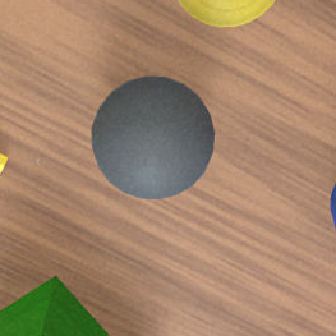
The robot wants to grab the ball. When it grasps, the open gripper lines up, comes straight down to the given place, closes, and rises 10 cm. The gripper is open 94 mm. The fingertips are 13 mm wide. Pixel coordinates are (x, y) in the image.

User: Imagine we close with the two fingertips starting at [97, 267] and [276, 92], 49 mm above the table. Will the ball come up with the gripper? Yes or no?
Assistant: No
